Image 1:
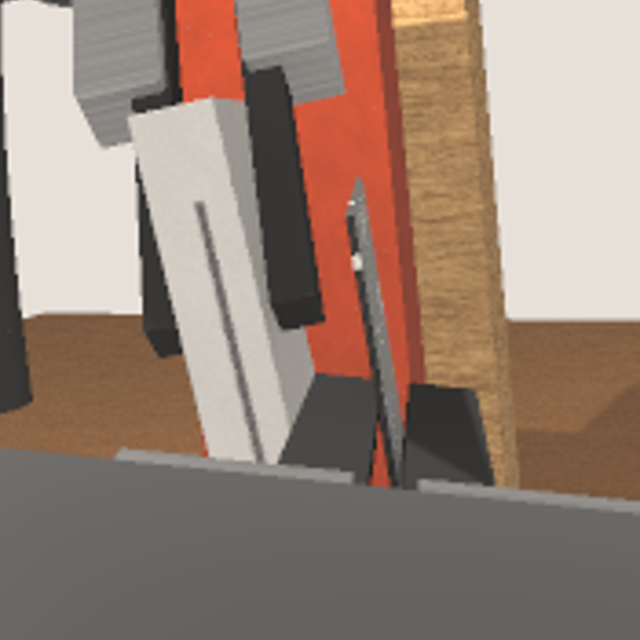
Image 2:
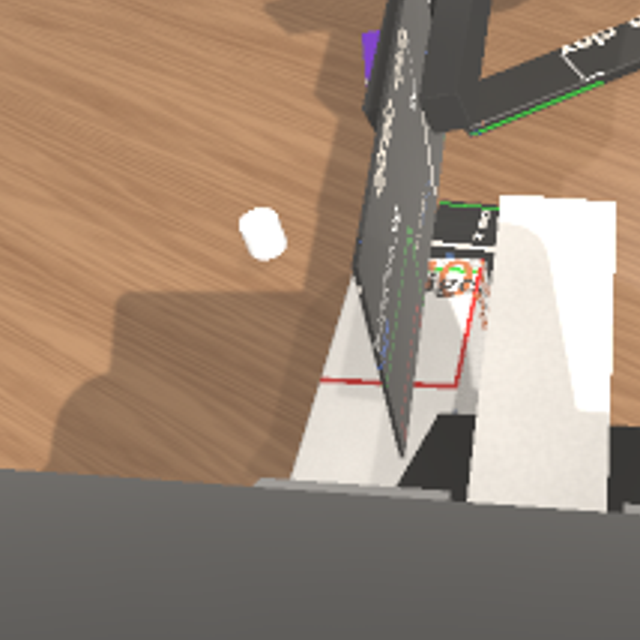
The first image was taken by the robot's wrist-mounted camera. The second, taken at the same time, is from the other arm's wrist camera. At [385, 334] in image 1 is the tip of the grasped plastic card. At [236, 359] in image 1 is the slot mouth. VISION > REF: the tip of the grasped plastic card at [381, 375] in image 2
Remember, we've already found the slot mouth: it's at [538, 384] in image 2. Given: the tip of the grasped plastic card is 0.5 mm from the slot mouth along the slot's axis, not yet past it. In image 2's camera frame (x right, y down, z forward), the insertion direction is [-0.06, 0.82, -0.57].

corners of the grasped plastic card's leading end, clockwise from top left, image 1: [358, 185], [363, 185], [411, 480], [406, 481]
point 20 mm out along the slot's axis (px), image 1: [219, 382]
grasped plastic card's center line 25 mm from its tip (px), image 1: [386, 362]
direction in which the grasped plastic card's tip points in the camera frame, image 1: [-0.01, -0.11, 0.99]
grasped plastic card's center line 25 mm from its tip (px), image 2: [398, 258]
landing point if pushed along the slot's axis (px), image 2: [380, 377]
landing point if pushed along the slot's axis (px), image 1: [385, 334]
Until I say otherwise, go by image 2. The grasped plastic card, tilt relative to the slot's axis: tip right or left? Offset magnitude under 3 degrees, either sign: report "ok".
ok
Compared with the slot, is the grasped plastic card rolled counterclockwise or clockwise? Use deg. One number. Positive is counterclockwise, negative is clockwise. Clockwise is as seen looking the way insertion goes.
-3.4
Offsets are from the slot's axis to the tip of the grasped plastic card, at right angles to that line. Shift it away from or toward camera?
Toward
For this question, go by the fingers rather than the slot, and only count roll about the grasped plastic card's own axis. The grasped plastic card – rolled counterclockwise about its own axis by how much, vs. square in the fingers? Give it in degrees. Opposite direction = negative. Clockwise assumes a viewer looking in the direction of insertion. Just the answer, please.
14.9
